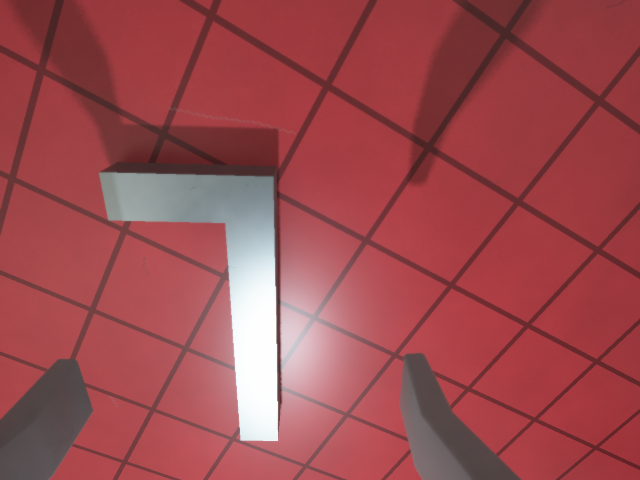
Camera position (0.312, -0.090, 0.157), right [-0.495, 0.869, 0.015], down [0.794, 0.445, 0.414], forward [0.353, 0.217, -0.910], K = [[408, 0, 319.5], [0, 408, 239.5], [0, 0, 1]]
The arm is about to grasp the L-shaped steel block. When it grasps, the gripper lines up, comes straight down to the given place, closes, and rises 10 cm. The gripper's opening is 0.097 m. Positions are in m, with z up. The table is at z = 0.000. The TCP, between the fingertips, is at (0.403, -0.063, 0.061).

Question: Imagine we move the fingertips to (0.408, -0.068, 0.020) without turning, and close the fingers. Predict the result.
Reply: The fingers miss it, and close on air.

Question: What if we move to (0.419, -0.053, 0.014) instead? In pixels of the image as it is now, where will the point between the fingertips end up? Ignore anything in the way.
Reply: (267, 336)

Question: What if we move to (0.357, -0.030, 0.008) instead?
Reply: (389, 240)
